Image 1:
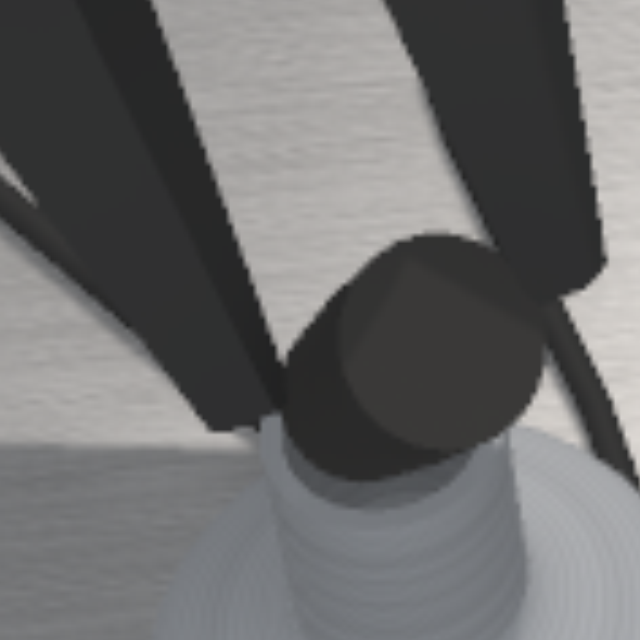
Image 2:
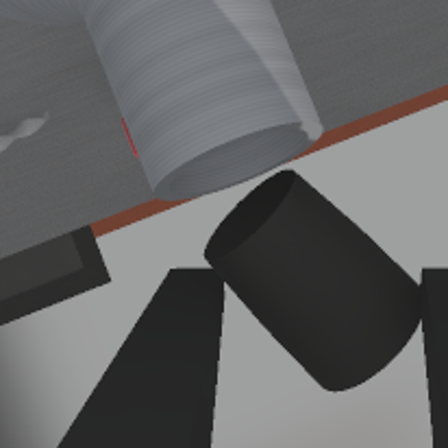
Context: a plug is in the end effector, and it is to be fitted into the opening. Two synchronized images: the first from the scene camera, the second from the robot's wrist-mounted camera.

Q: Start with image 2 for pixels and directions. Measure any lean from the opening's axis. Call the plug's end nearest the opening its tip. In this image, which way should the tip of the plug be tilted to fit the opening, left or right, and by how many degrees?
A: Right, 22 degrees
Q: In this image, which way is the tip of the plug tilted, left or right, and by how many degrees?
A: Left, 22 degrees
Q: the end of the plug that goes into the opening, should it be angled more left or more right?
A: right
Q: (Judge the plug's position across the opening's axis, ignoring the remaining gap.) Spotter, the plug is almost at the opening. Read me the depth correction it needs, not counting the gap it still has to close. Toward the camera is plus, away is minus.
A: +0.9 mm
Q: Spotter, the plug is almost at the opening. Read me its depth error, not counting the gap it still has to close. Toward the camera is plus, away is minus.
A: -0.9 mm
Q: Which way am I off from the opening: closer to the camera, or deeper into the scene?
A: Deeper into the scene.
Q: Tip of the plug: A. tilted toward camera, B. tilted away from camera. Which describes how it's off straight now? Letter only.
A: A
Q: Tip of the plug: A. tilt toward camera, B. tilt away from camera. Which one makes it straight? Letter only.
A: B
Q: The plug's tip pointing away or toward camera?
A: toward
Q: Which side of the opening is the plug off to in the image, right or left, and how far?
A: Left, 1.3 mm
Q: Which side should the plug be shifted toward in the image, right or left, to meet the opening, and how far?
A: Right, 1.3 mm
